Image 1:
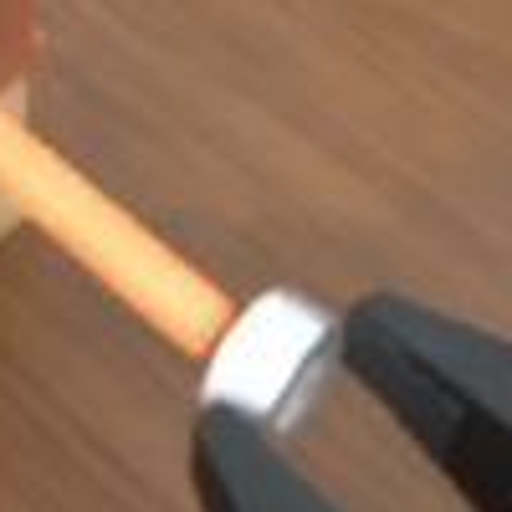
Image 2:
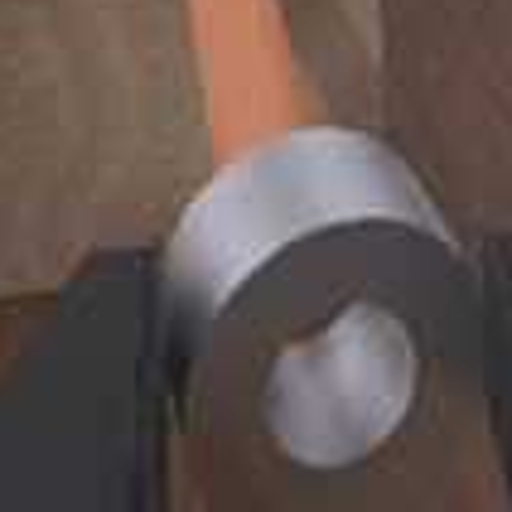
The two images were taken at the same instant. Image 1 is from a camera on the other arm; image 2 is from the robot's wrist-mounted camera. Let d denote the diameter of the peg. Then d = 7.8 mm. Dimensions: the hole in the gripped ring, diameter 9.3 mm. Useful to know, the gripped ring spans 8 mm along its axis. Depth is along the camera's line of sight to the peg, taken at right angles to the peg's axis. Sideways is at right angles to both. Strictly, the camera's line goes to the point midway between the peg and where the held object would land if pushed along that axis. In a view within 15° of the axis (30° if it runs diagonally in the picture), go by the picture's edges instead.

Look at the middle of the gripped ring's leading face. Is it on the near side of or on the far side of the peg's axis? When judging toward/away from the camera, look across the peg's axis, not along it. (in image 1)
Far side

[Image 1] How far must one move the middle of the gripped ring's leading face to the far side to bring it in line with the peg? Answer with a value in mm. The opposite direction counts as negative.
-1.4

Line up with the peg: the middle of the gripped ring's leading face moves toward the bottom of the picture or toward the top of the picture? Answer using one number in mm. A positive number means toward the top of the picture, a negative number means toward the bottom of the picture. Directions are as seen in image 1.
0.0

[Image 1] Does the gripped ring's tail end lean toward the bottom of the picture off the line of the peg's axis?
No

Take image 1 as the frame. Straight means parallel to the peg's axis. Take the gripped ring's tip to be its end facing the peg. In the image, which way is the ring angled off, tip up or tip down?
Tip down

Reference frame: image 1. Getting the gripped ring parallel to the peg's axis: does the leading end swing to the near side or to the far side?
Far side
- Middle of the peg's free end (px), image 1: [219, 337]
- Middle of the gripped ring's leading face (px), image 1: [243, 358]
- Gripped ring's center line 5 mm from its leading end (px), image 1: [278, 381]
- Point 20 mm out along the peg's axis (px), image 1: [348, 447]
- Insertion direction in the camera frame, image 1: [-0.69, -0.51, 0.50]
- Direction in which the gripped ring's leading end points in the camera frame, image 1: [-0.78, -0.44, 0.45]
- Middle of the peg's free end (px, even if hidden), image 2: [280, 215]
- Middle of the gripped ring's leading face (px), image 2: [298, 274]
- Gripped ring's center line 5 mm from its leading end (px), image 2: [324, 340]
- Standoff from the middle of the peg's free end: 3.4 mm
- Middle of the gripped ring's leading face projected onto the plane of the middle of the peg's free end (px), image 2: [289, 231]
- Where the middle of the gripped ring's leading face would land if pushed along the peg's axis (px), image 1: [222, 340]

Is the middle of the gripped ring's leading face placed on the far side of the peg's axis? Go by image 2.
Yes
